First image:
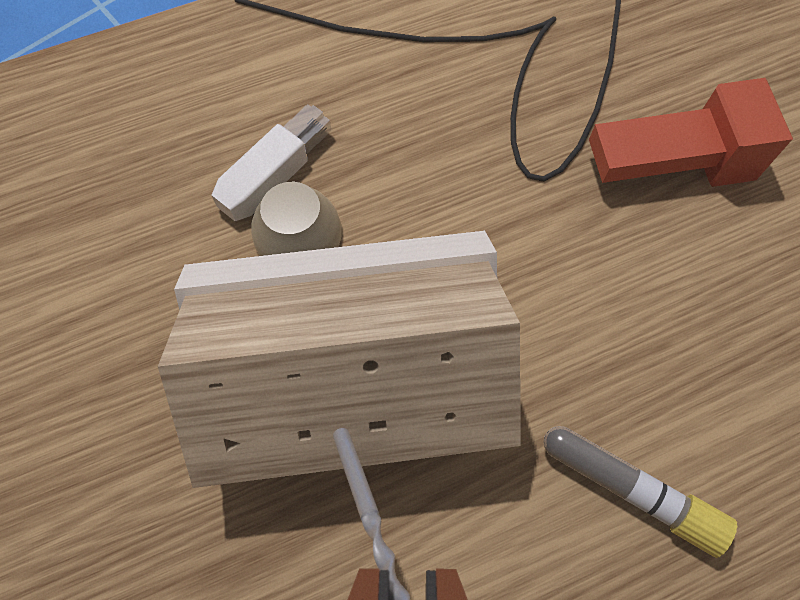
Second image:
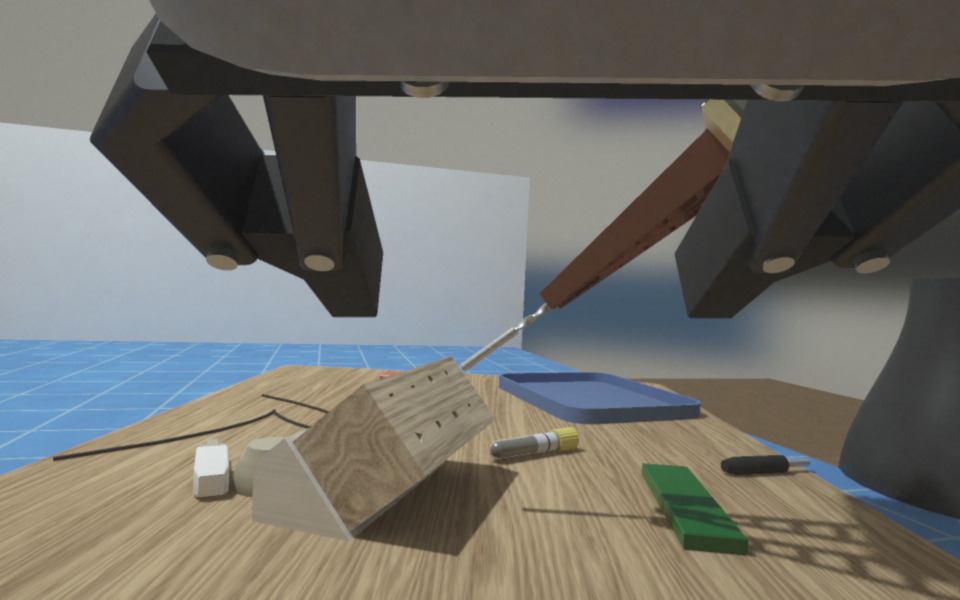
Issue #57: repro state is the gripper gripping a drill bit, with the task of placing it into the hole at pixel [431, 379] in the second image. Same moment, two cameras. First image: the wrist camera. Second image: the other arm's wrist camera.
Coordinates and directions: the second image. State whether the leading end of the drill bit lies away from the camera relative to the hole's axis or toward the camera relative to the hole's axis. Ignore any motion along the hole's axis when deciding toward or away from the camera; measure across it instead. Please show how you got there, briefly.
The second image: leading end at [462, 368], hole at [431, 379]
The first image: leading end at [340, 433], hole at [370, 367]
Let g be the gap along the axis, d the offset away from the second image's camera, and s the offset downward in the second image
s ≈ 4.8 mm
In the second image it looks 13.6 mm out along the axis: 0.92 g + 0.39 d = 13.6
In the first image it looks -9.0 mm across the axis (right is positive): 0.99 d + 0.12 s = -9.0
Solving: g = 18.9 mm, d = -9.7 mm
=> toward
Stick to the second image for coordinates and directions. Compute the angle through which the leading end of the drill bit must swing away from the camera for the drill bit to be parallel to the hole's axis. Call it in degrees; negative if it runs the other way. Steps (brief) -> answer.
If it were straight, the drill bit would be seen about 70° from end-on
It's seen about 81° from end-on
Its tail end leans 81 - 70 = 11° away from the camera, so its leading end points toward the camera
=> +11
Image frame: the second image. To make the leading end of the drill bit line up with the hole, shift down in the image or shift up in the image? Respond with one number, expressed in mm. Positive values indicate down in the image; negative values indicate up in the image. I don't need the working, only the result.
-4.8
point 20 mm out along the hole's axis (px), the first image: [375, 412]
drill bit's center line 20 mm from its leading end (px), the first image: [360, 488]
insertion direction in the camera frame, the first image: [-0.10, -0.46, 0.88]
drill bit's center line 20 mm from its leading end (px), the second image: [499, 342]
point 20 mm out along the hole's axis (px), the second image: [463, 354]
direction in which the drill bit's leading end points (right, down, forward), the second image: [-0.81, 0.59, 0.06]
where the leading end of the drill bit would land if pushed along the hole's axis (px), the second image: [430, 393]
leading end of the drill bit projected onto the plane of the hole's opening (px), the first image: [339, 389]
